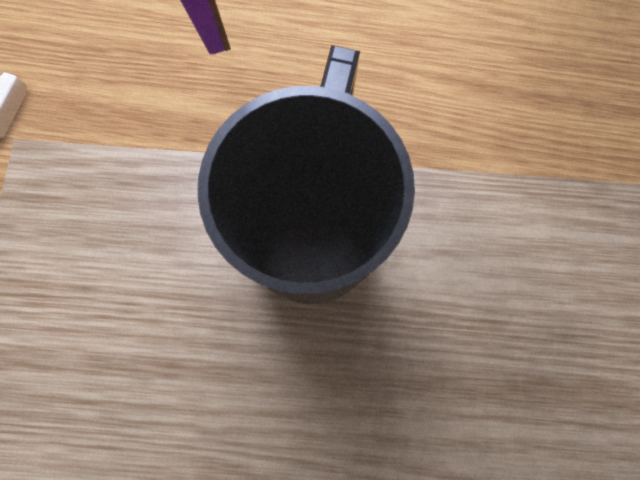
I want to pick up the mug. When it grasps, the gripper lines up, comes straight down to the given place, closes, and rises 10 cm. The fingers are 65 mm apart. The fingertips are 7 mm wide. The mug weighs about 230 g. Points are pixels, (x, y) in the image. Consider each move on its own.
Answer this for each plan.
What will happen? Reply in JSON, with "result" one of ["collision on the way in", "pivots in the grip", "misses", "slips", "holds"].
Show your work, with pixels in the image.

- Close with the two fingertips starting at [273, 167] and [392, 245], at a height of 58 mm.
Way in: a finger hits the mug at [258, 108].
Answer: {"result": "collision on the way in"}

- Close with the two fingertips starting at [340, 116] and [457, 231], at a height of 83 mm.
Way in: a finger hits the mug at [334, 89].
Answer: {"result": "collision on the way in"}
